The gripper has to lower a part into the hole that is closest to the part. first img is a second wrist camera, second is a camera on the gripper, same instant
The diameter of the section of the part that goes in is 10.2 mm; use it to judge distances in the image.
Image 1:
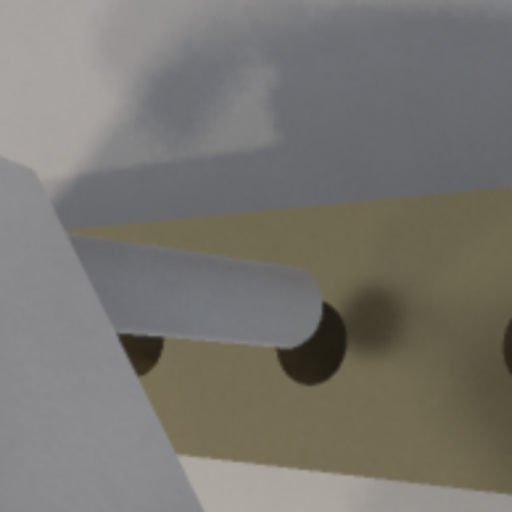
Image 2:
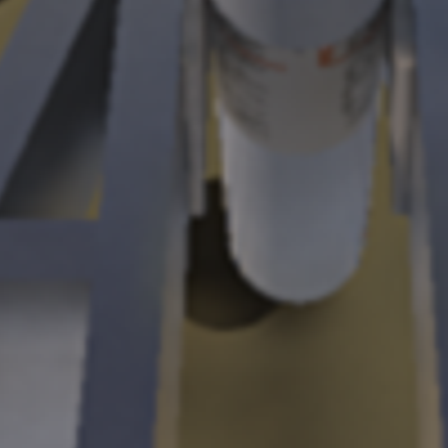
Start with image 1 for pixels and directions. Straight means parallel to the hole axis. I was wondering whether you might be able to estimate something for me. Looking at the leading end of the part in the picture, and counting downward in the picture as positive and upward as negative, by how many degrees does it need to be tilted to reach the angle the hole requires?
+2°
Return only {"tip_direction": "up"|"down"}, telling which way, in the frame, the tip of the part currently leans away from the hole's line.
{"tip_direction": "up"}
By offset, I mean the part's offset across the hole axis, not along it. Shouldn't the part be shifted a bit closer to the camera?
No
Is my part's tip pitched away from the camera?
No.
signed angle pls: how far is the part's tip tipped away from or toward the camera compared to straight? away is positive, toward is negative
-6°
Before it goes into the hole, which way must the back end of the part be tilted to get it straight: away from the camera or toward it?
The back end must be tilted 6° toward the camera.
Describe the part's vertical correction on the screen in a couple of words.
Move it down
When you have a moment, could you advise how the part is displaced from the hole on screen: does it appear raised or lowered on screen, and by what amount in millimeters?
Raised, 4.1 mm
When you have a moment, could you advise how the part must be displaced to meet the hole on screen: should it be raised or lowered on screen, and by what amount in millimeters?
Lowered, 4.1 mm
